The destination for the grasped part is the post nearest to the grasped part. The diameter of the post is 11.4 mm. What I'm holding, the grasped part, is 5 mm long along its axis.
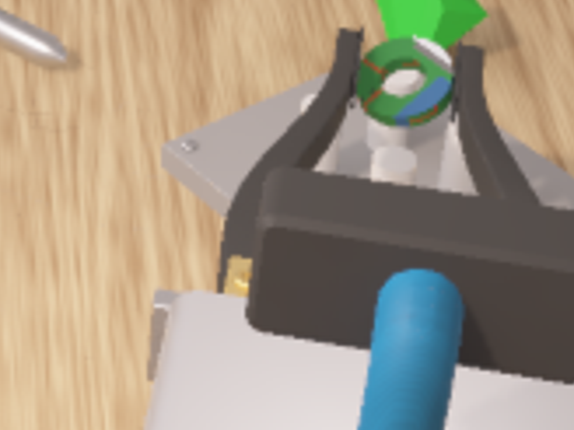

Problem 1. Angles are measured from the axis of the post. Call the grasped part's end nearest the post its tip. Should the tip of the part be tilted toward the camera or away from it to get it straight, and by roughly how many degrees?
Toward the camera, 21°
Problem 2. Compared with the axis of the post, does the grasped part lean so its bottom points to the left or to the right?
Right
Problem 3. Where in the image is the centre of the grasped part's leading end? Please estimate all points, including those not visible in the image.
(406, 88)
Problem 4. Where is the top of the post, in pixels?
(395, 158)
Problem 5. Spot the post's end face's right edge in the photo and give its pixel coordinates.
(417, 162)
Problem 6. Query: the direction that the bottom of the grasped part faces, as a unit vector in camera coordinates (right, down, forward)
[0.34, 0.61, 0.71]
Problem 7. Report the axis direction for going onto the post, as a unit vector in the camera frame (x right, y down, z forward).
[0.01, 0.84, 0.54]
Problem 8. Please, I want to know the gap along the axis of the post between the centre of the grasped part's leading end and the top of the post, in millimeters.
23.0 mm
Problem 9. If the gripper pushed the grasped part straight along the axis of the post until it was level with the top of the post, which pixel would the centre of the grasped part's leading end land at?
(395, 158)
